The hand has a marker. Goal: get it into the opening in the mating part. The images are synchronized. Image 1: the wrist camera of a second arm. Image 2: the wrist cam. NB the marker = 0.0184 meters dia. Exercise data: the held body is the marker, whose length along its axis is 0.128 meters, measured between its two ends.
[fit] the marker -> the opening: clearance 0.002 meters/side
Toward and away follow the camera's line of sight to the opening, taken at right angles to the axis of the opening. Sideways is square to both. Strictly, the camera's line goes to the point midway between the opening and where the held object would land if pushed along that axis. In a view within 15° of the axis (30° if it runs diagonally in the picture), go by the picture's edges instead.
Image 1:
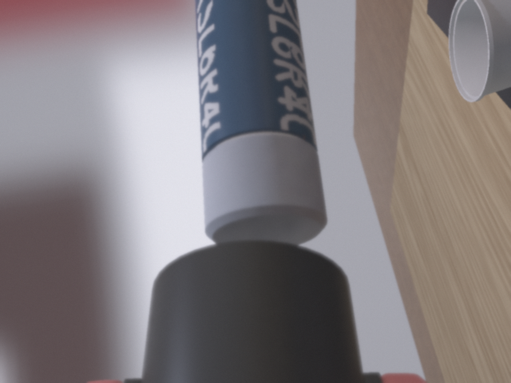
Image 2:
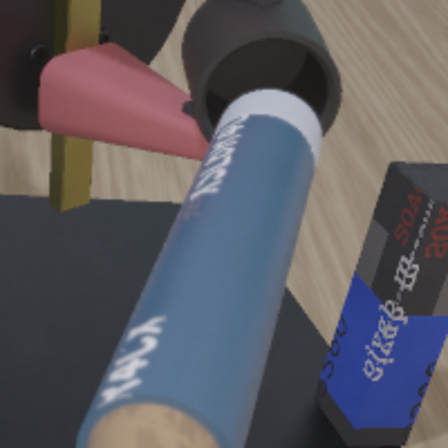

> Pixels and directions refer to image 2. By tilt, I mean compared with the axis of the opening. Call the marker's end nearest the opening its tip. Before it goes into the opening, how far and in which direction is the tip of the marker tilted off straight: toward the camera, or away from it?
10° away from the camera

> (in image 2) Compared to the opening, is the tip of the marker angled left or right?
Right.

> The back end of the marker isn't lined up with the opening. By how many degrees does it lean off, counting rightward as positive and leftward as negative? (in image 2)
-14°

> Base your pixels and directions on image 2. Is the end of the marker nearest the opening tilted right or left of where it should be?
right

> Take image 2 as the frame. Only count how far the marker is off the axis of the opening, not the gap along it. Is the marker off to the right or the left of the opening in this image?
The left

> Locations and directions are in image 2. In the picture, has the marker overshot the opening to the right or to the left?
It has overshot to the left.

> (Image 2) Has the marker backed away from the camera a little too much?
Yes

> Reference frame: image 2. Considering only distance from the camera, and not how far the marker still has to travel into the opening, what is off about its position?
It is too far from the camera
